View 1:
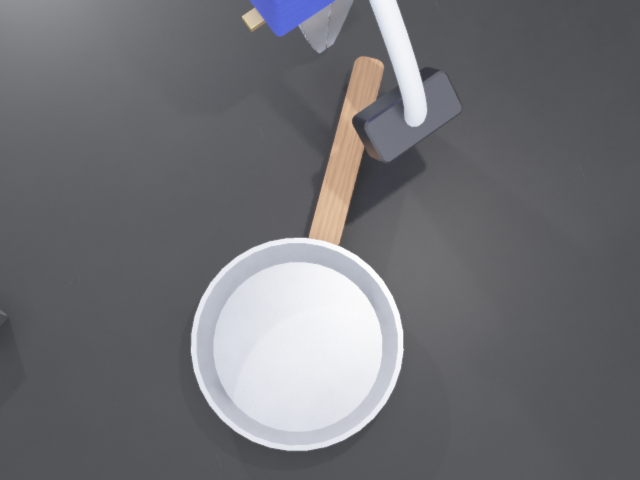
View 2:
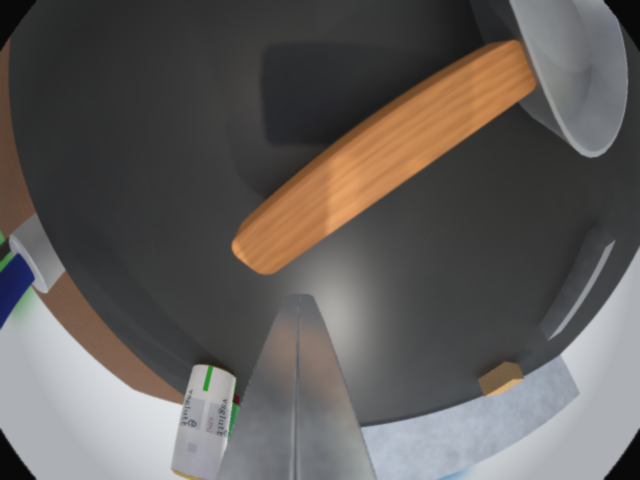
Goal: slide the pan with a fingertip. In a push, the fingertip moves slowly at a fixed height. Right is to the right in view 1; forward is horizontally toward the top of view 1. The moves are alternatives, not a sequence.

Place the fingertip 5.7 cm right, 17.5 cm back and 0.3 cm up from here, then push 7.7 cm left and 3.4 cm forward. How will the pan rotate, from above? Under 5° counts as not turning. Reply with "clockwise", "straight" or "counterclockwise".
counterclockwise

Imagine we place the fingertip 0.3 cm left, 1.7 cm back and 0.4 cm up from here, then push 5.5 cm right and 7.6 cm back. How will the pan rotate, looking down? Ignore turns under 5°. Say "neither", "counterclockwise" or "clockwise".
clockwise

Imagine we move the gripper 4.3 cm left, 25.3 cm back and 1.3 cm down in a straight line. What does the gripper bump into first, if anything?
The pan

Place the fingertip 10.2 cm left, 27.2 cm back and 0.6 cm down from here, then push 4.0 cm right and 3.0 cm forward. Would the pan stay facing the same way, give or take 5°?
Yes

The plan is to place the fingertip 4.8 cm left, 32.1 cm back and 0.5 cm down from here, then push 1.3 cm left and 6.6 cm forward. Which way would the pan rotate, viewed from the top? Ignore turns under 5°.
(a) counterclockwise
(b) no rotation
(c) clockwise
c

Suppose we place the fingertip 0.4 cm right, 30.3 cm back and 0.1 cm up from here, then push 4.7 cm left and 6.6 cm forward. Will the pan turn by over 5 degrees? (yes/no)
yes

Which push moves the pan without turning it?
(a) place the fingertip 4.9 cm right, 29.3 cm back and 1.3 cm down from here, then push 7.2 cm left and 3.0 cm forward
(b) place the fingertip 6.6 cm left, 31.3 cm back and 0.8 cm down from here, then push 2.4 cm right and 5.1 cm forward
(b)

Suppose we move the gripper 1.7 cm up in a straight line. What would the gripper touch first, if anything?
Nothing

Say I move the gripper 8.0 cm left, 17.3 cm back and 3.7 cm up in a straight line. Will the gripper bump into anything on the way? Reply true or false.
false

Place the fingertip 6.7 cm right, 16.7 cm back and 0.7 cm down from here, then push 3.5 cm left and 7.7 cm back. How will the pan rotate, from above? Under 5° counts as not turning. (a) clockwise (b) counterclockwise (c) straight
a

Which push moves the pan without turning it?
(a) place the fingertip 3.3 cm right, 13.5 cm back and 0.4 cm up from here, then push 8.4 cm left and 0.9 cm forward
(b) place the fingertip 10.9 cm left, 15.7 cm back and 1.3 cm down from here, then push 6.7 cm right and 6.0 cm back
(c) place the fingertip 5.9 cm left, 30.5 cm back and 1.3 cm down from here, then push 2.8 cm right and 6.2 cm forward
(c)
